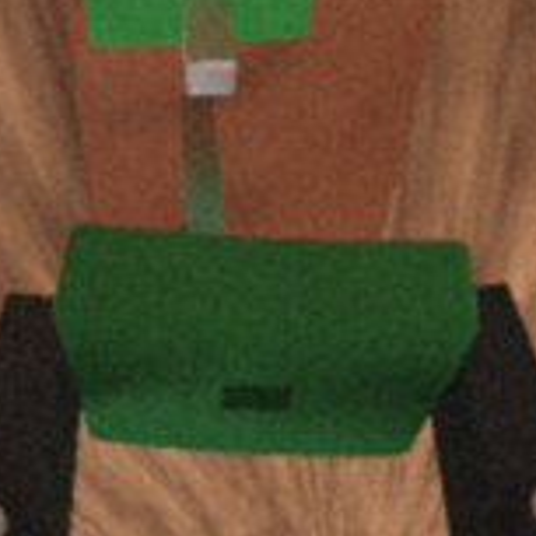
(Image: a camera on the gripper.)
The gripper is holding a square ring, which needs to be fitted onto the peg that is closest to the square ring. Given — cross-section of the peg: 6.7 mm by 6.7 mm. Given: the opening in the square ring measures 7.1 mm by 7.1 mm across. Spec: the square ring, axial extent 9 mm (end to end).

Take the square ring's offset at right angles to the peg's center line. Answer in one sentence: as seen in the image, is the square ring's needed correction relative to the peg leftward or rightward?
Its needed correction is leftward.
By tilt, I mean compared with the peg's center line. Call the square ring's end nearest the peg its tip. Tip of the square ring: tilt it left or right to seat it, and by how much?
Left by 9°
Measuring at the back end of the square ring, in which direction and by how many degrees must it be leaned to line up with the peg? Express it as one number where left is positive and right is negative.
-9°
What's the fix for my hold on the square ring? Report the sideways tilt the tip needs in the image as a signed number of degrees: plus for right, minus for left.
-9°
